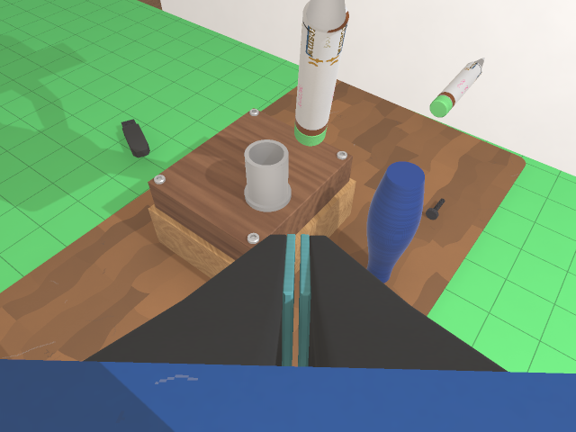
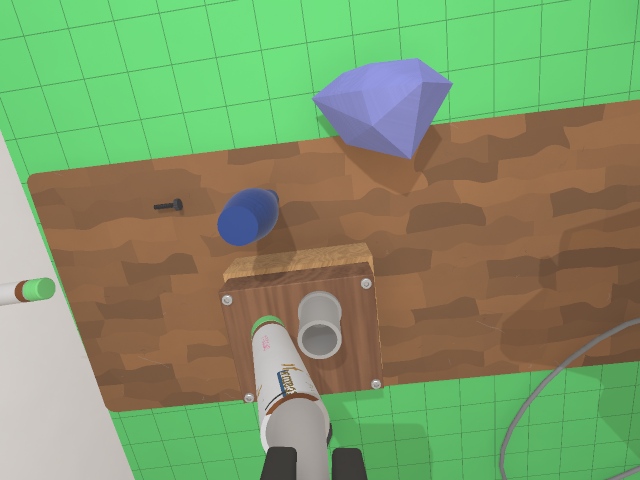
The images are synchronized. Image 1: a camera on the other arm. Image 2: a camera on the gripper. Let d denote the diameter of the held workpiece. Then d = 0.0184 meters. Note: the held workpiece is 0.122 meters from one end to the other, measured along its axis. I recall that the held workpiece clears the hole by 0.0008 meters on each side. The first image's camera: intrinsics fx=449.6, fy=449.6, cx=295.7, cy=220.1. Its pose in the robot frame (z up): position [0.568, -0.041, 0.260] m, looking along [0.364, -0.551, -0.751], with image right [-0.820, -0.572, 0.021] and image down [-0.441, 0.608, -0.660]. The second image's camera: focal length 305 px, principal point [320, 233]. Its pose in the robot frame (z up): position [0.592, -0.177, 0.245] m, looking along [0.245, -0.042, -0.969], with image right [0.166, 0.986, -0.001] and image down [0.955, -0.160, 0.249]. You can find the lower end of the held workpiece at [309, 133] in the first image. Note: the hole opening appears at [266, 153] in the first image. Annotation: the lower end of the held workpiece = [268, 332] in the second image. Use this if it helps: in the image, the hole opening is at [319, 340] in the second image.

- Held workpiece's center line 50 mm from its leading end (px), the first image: [317, 78]
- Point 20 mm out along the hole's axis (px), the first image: [265, 124]
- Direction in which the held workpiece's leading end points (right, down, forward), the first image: [-0.04, 0.34, 0.94]
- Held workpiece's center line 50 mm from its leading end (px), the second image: [278, 368]
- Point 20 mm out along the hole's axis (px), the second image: [319, 363]
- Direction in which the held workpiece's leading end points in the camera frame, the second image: [-0.25, 0.03, 0.97]
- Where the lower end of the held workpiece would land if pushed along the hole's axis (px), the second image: [269, 328]
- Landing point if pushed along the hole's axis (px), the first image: [309, 137]
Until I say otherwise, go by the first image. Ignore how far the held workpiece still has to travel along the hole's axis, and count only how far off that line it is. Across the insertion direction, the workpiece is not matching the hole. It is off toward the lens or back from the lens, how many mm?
Back from the lens, 15.0 mm.
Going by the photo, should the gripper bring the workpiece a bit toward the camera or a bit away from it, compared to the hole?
A bit toward the camera, 15.0 mm.
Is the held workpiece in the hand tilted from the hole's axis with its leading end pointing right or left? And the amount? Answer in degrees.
Left, 1°
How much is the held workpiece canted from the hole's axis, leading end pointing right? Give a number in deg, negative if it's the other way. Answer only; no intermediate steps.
-1
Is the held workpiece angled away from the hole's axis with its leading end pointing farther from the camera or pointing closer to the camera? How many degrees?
Farther, 22°
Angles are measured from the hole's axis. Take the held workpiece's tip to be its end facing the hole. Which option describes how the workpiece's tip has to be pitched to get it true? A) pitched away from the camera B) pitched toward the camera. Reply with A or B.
B
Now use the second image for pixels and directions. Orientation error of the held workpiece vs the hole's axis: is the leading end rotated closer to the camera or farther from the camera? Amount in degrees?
Farther, 18°
